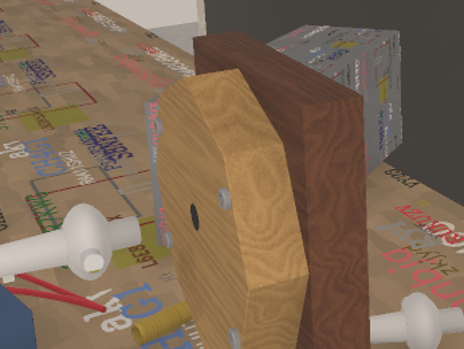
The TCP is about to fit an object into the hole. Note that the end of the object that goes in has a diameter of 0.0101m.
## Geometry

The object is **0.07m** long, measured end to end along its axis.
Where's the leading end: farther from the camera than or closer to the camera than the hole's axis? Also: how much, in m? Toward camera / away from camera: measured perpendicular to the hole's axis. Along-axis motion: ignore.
closer, 0.0001 m
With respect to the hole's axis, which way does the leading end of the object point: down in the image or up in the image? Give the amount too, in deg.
0°
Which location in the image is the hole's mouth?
[194, 216]
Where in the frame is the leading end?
[137, 229]
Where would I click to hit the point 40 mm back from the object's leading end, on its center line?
[19, 256]
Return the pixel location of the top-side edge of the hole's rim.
[192, 202]
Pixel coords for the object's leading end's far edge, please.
[135, 230]
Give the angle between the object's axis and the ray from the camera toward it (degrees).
80°
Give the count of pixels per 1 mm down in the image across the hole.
2.8
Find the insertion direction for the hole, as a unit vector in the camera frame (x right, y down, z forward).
[0.91, -0.13, 0.39]
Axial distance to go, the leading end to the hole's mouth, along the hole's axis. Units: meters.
0.0210 m
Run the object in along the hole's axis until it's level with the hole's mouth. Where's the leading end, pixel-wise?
[194, 216]
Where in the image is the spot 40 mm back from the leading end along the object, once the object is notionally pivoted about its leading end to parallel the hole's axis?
[19, 256]
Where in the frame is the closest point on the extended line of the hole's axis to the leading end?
[137, 230]
